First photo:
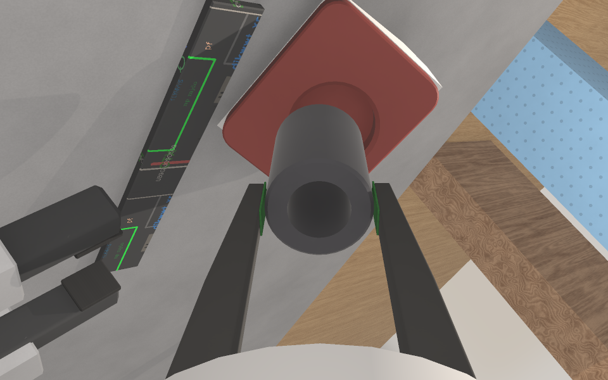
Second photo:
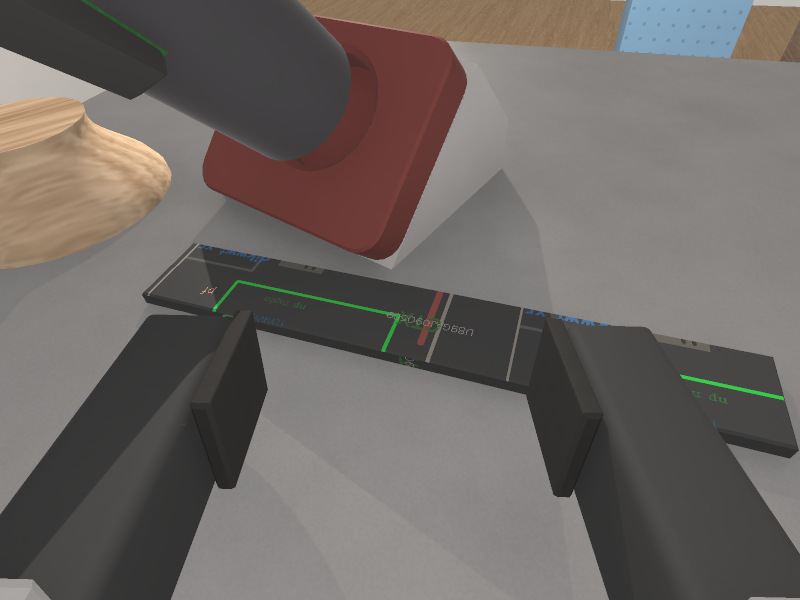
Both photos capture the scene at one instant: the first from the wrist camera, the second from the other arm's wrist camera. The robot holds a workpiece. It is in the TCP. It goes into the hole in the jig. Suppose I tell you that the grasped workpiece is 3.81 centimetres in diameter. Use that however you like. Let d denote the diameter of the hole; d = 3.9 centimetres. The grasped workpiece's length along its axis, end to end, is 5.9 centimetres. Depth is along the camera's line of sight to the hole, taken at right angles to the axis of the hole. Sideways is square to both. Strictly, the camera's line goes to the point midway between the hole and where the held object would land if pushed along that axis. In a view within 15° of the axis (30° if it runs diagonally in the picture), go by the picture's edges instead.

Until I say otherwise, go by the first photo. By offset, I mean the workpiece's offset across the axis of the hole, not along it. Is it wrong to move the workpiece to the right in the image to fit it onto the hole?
No
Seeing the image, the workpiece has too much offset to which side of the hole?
The left
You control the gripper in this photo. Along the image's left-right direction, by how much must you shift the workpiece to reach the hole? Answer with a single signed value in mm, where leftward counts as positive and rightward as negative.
-7.4 mm
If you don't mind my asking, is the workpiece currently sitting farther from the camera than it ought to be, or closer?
farther
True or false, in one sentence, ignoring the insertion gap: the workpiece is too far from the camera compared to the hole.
True, it is too far from the camera.
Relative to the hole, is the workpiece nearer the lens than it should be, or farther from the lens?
Farther
